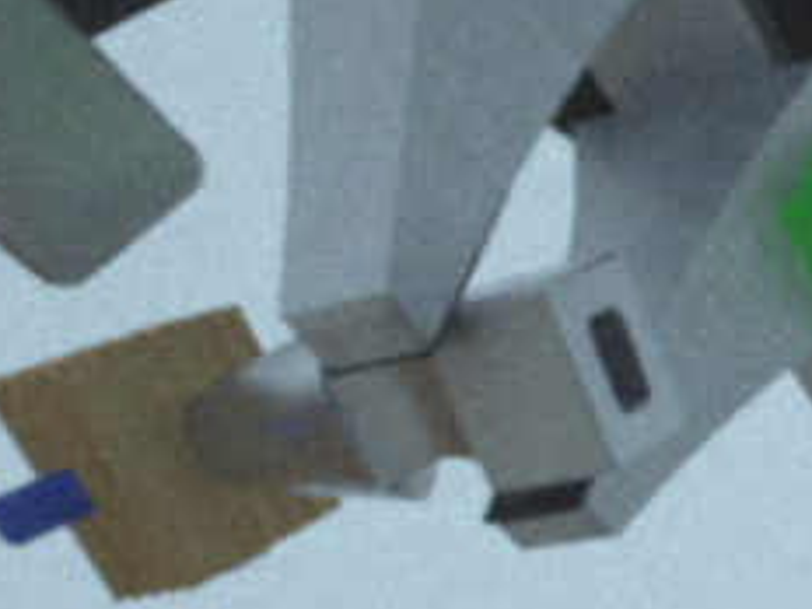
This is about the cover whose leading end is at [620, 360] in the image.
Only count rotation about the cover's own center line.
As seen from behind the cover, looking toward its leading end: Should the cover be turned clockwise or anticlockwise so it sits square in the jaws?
Clockwise

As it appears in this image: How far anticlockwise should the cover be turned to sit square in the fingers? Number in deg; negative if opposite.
28

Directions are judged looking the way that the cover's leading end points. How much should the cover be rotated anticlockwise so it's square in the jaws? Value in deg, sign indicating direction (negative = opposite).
-28

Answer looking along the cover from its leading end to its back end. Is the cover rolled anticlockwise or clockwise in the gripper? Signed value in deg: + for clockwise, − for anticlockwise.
28
